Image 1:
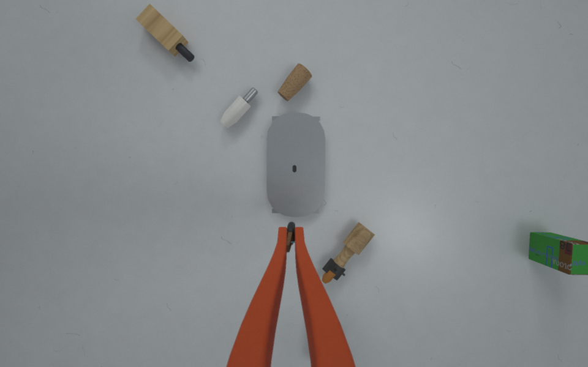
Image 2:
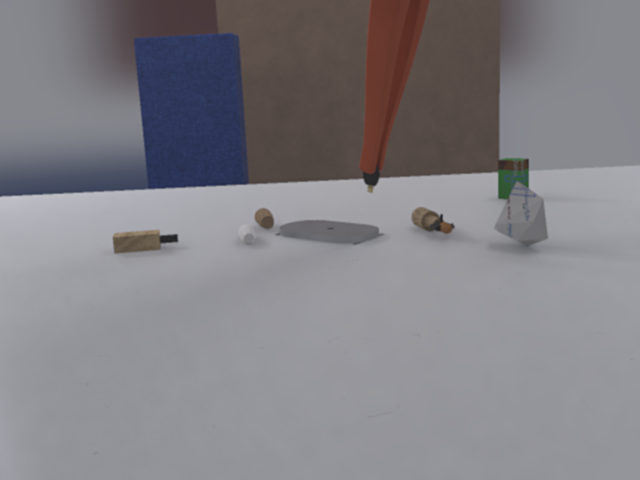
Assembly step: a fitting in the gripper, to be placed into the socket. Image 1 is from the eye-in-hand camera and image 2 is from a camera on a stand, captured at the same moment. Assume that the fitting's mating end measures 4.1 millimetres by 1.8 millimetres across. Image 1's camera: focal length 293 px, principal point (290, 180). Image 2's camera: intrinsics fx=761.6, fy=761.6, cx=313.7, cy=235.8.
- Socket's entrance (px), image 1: (294, 168)
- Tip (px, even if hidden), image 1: (292, 225)
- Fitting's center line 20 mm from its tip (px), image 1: (290, 238)
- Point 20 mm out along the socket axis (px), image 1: (294, 169)
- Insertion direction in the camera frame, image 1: [0.00, -0.05, 1.00]
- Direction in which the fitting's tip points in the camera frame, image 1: [0.08, -0.19, 0.98]
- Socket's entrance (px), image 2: (330, 228)
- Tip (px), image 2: (370, 192)
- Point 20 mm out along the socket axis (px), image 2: (329, 199)
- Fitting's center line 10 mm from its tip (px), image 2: (370, 177)
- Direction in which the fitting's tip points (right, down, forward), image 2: [-0.02, 0.93, 0.36]
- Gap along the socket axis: 28 mm
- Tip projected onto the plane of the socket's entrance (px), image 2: (371, 233)
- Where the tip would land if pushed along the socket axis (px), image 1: (292, 217)
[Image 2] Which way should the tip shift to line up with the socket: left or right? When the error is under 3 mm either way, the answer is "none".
Left
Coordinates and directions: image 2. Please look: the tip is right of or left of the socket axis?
Right
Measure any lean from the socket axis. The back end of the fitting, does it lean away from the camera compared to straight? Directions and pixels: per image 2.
No
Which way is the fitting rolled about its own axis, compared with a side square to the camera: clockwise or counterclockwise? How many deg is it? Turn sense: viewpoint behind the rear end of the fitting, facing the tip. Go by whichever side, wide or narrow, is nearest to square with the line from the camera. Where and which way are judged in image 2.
Hard to tell from this view: somewhere between 94 degrees clockwise and 20 degrees clockwise. A closer look or another angle would help.
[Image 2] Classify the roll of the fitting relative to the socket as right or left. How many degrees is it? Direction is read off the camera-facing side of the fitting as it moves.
Can't tell exactly from this view: probably between 21 degrees left and 20 degrees right. A closer look or another angle would help.
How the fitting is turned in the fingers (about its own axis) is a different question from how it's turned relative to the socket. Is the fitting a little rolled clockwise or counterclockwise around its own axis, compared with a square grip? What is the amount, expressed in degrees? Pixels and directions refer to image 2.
Can't tell exactly from this view: probably between 21 degrees clockwise and 20 degrees counterclockwise. A closer look or another angle would help.
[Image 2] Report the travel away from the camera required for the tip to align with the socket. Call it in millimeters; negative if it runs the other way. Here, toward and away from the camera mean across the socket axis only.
21
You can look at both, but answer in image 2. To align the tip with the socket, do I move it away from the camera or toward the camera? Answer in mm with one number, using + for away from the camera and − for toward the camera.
21
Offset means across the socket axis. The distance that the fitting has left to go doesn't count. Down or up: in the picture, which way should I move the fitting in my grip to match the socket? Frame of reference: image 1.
up
